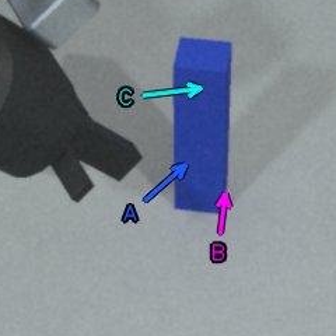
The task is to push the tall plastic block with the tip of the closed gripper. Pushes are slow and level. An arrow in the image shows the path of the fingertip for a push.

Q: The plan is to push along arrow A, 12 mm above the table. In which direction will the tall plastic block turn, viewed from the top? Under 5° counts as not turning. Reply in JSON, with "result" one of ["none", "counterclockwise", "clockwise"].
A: {"result": "clockwise"}
